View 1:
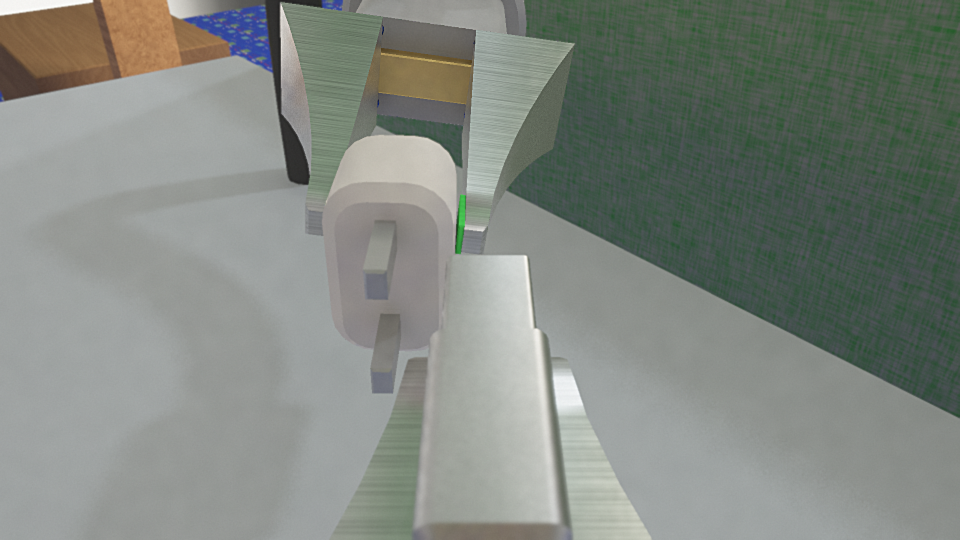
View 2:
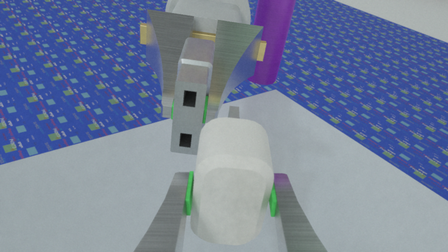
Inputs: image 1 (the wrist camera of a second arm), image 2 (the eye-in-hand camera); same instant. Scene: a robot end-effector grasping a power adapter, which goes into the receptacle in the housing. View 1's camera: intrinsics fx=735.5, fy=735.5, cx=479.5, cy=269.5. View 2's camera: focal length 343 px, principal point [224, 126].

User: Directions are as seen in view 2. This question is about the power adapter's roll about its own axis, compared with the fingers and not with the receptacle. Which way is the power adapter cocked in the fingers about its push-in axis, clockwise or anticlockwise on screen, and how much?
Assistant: clockwise, 6°
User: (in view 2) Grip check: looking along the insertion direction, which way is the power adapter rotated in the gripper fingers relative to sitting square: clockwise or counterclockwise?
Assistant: Clockwise
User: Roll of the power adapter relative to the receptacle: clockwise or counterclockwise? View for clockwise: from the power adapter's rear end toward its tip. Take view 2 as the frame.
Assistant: counterclockwise
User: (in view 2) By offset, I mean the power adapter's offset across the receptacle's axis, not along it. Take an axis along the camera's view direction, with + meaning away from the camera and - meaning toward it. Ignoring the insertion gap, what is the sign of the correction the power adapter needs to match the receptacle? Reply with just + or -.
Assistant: -
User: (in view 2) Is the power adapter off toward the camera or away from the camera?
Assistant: away from the camera
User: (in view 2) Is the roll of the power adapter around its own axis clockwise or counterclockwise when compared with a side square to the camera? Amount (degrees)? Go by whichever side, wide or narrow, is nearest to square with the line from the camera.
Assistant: 7 degrees clockwise
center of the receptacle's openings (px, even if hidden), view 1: [487, 347]
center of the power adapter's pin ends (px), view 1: [378, 336]
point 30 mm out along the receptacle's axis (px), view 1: [486, 254]
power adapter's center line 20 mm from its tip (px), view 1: [389, 274]
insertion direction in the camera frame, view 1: [0.00, 0.55, -0.83]
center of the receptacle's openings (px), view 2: [187, 120]
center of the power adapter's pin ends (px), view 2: [230, 133]
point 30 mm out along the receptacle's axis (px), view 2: [179, 162]
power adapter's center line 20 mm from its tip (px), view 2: [230, 161]
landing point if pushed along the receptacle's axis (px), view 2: [230, 128]
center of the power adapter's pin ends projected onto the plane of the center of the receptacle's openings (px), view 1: [375, 352]
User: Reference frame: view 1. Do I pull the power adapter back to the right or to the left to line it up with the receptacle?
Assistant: right
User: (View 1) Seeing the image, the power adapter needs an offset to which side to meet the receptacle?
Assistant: The right
